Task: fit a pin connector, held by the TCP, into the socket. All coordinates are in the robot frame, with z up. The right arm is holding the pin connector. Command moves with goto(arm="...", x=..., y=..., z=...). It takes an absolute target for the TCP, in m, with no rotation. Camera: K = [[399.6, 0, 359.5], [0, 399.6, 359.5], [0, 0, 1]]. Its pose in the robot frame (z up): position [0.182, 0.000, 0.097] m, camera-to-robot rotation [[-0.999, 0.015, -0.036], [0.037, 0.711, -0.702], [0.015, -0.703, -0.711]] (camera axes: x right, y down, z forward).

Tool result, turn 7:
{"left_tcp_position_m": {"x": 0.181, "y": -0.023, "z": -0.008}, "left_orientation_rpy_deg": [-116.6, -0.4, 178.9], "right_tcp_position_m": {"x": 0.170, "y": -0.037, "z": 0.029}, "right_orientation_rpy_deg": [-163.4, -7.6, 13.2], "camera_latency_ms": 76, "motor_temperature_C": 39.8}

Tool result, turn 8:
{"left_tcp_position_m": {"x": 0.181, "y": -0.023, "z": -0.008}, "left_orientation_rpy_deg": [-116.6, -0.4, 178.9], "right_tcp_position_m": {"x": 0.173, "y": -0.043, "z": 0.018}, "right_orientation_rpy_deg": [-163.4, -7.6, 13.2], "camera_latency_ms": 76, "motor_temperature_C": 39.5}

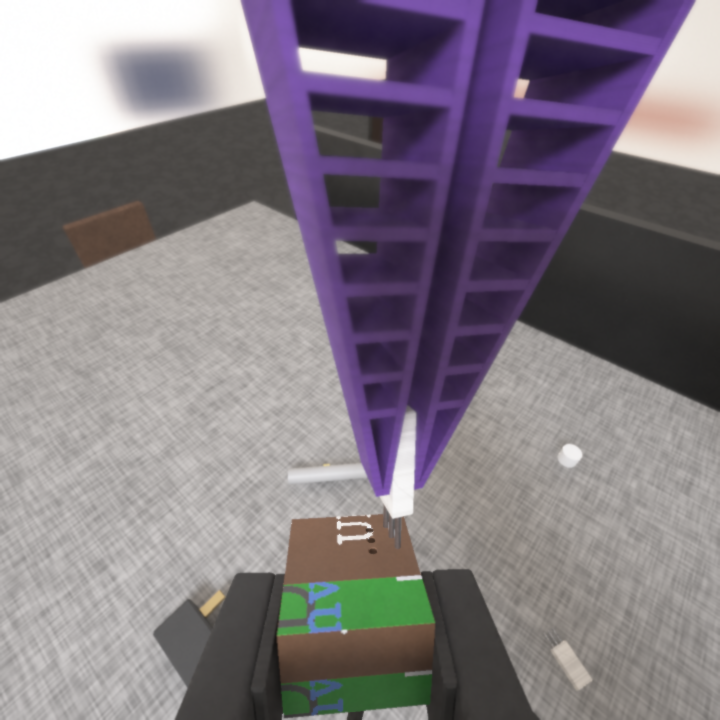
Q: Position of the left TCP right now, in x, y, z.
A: {"x": 0.181, "y": -0.023, "z": -0.008}

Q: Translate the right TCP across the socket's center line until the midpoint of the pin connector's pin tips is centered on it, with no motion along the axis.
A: goto(arm="right", x=0.177, y=-0.045, z=0.017)

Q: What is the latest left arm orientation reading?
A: [-116.6, -0.4, 178.9]
